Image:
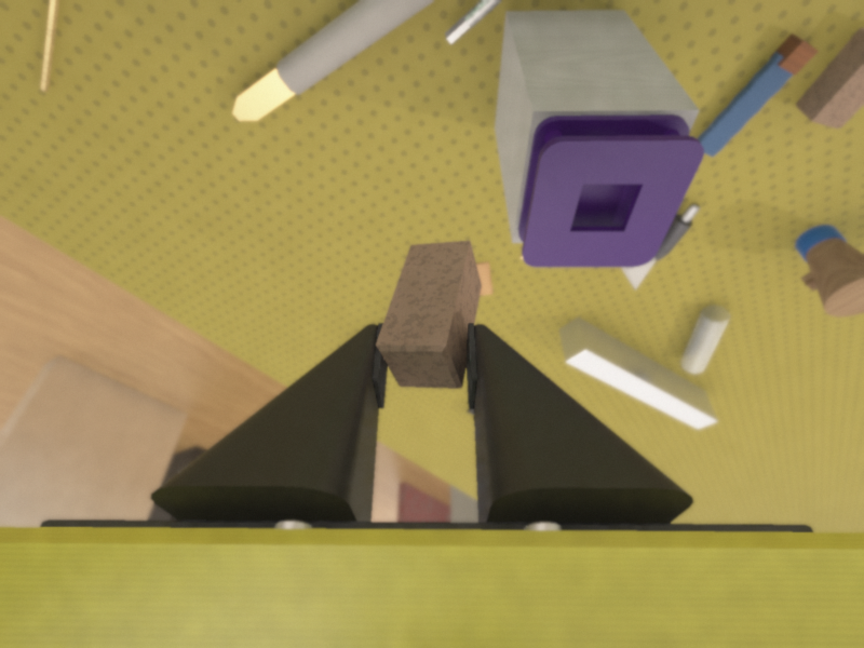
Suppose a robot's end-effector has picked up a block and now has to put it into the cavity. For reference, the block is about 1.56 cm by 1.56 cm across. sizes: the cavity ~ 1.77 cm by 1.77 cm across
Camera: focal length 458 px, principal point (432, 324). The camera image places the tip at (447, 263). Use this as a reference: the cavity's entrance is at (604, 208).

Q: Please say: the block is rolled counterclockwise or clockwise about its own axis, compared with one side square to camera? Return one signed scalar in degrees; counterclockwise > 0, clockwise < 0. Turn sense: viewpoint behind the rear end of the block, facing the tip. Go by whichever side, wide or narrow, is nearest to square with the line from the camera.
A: 25
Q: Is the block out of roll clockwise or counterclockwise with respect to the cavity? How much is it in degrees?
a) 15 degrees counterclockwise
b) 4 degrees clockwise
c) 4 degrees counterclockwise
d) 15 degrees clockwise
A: a
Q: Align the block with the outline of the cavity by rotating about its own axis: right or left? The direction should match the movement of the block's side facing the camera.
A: Right
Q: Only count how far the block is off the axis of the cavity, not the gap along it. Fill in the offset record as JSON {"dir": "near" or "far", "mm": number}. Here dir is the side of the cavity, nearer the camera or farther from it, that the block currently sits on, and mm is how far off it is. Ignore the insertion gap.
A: {"dir": "near", "mm": 20}
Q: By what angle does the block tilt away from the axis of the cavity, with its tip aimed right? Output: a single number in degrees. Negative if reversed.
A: 11
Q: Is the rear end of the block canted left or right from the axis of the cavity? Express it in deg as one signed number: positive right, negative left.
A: -11
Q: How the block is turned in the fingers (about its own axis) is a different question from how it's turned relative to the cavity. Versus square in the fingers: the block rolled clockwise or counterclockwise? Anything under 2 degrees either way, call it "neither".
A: Counterclockwise
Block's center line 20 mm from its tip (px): (432, 321)
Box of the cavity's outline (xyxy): [569, 183, 643, 231]
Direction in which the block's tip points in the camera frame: [0.20, -0.76, 0.61]
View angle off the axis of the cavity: 41 degrees
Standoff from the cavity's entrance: 30 mm
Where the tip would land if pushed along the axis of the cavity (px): (446, 195)
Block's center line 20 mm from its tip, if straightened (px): (448, 322)
